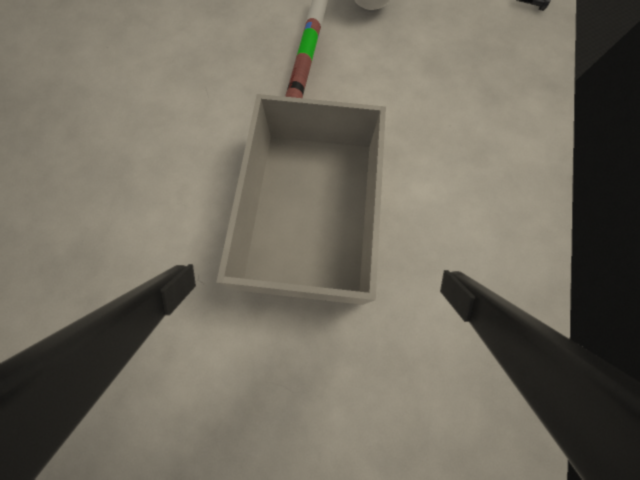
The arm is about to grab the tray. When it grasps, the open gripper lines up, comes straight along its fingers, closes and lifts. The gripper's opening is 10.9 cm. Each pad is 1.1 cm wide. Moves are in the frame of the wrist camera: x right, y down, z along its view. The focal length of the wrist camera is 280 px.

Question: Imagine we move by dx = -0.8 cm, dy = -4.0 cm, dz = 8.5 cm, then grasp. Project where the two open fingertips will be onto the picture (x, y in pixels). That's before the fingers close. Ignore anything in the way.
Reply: (235, 206) and (381, 210)

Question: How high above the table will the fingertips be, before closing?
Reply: 3.0 cm

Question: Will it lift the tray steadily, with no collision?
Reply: Yes
